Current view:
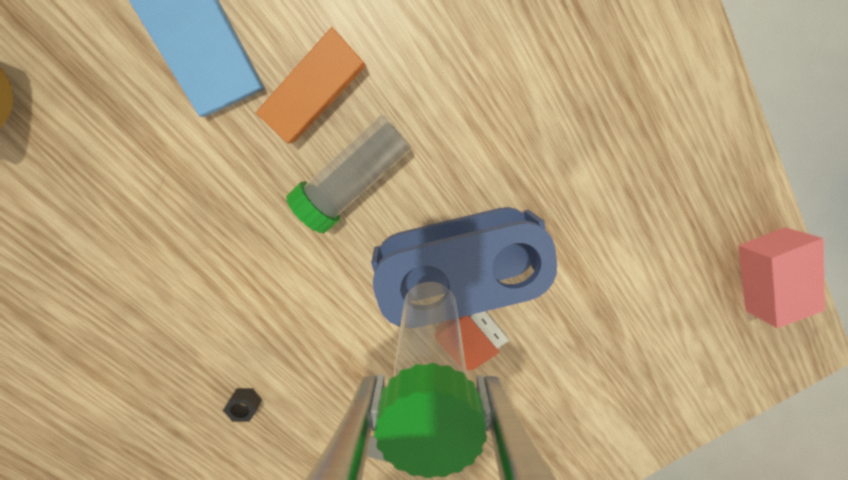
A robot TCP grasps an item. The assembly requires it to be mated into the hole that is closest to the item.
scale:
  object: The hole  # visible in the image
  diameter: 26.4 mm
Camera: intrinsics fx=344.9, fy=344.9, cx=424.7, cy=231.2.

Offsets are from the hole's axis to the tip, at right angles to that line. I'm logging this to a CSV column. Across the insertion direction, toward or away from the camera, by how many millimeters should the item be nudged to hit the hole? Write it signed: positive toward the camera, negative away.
-9

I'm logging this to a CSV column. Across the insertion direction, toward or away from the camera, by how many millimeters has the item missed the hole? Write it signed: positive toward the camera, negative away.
9

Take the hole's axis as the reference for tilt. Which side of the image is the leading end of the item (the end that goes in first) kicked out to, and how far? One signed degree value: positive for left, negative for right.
-4°

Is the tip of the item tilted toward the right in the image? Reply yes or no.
yes

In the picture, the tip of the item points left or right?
right
